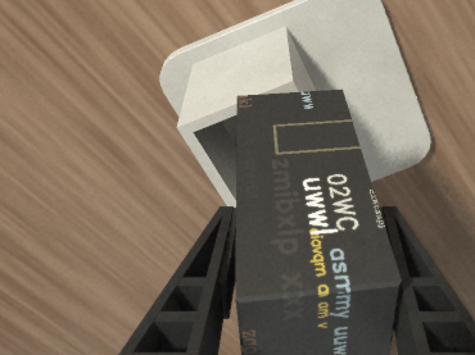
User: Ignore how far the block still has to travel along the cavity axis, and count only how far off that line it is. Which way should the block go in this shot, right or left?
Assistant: It should go left.

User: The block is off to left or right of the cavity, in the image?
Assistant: Right

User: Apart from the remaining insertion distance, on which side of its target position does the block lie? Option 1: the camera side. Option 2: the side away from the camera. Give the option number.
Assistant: 1

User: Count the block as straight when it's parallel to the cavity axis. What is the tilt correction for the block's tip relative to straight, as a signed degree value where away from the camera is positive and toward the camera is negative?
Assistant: +5°

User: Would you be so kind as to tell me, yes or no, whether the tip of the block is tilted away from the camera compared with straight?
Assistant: No

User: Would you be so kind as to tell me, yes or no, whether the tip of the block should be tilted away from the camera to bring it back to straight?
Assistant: Yes

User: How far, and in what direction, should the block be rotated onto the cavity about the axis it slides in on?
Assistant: 22 degrees counterclockwise

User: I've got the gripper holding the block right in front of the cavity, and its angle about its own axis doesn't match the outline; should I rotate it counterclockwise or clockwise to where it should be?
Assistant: Rotate it 22° counterclockwise.

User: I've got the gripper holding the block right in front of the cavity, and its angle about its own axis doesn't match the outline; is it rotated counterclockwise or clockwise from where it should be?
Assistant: It's rotated 22° clockwise from where it should be.
